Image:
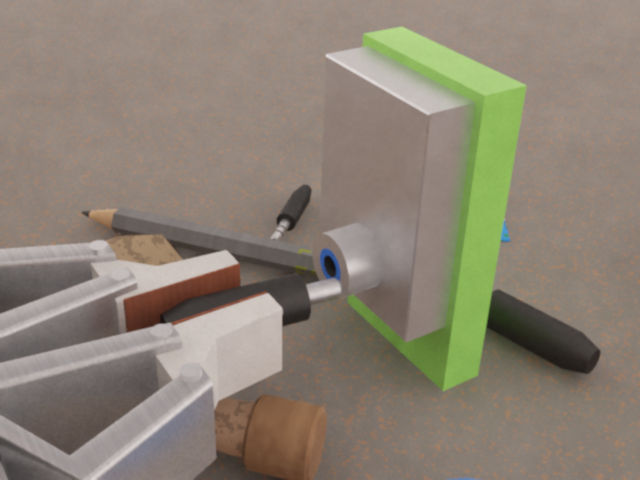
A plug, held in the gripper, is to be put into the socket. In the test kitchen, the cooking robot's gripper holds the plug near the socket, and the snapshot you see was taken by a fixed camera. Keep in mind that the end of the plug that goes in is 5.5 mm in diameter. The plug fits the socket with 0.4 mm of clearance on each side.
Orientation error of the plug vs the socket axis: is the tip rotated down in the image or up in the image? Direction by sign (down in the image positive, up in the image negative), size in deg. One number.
4.7
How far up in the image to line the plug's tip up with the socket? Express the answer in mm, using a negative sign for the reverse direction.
6
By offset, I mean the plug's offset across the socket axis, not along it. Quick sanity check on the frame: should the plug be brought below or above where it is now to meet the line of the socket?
Above
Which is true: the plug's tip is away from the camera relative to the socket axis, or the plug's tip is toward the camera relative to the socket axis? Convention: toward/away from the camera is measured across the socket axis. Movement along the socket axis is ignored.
Toward
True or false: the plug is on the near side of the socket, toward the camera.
True
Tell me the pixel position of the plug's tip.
[339, 287]
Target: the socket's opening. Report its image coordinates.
[330, 266]
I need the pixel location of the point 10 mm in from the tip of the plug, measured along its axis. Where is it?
[304, 295]
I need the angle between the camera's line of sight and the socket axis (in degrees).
62.1
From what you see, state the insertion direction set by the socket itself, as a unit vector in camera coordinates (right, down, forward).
[0.85, -0.26, 0.46]
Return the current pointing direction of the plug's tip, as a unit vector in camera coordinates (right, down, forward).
[0.91, -0.20, 0.38]
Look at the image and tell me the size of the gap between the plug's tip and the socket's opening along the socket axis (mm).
3
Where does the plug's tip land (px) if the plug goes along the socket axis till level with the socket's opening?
[347, 284]
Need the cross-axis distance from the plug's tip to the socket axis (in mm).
8
